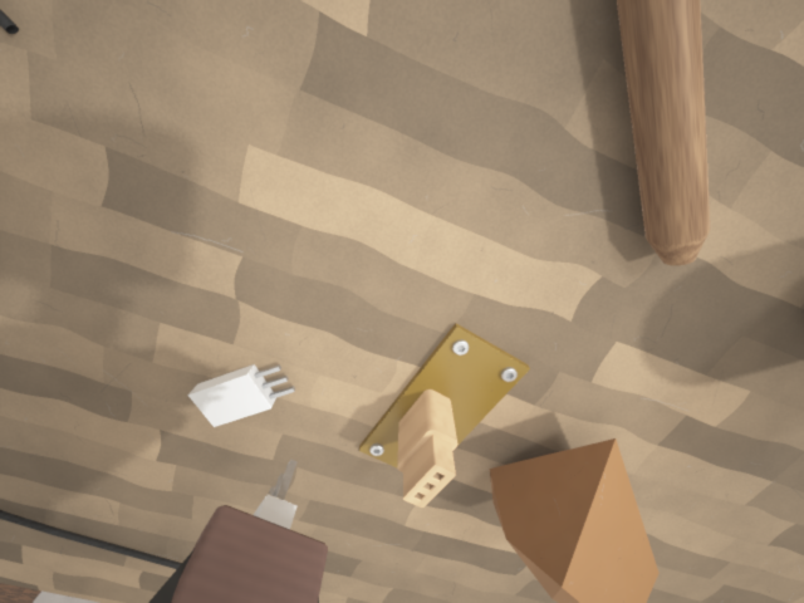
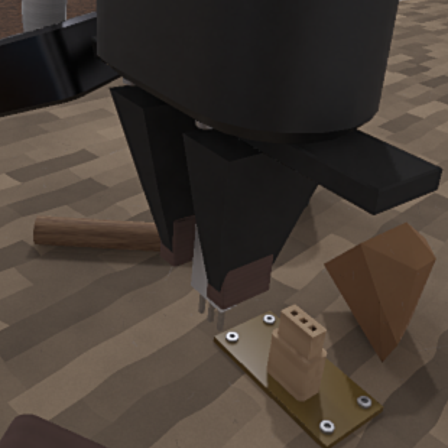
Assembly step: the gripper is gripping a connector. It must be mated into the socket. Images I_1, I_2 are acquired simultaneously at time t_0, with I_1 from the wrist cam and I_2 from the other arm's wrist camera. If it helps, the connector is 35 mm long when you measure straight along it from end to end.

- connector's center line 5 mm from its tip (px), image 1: [275, 497]
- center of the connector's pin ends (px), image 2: [210, 320]
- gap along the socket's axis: 17 mm
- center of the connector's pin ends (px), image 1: [283, 476]
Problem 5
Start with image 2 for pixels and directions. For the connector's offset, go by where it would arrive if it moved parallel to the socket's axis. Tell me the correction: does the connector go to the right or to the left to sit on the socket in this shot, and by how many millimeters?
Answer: To the right, 32 millimeters
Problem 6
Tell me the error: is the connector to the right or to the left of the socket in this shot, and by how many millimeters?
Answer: To the left, 32 millimeters
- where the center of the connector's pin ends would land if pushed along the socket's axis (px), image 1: [303, 420]
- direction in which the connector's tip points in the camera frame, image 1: [0.01, -0.40, 0.92]
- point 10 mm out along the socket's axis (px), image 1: [430, 521]
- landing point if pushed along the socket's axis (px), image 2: [206, 359]
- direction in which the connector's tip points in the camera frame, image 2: [-0.13, 0.89, 0.44]
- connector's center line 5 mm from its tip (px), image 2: [211, 308]
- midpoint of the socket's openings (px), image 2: [303, 320]
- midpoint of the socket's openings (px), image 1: [428, 487]
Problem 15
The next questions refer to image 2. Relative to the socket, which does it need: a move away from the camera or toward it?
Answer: away
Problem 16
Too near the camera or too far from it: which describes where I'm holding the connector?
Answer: Too near the camera.
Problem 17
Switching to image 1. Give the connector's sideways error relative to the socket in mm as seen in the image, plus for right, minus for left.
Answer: -37 mm
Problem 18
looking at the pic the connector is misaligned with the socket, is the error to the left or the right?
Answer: to the left
